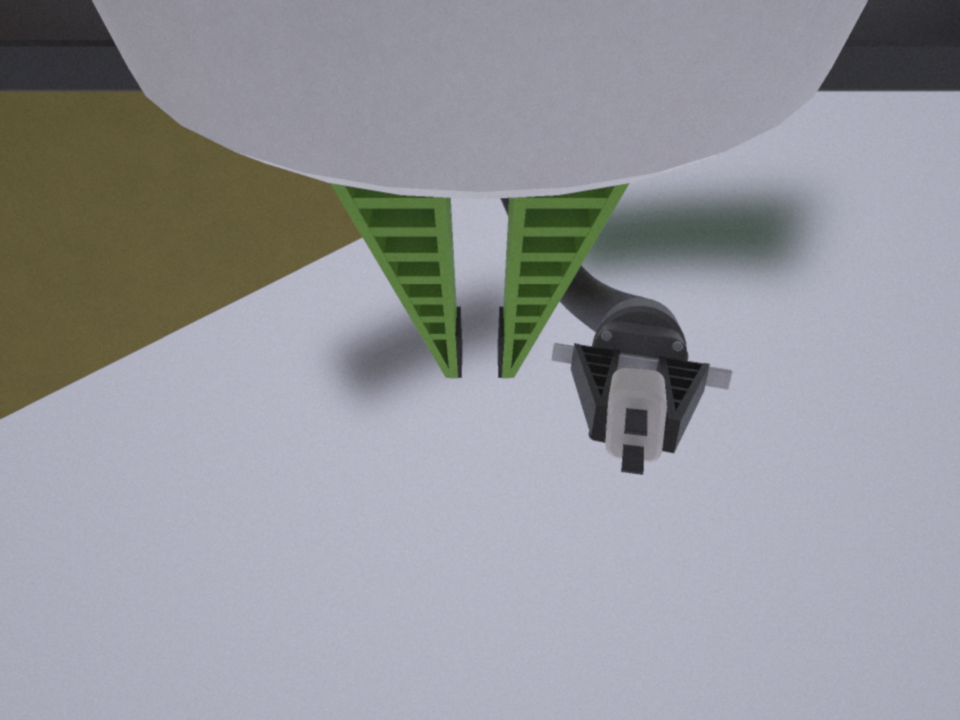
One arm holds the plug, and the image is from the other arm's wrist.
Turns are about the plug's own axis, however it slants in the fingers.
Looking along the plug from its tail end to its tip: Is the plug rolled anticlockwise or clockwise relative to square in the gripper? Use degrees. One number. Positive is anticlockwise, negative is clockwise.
-4.8
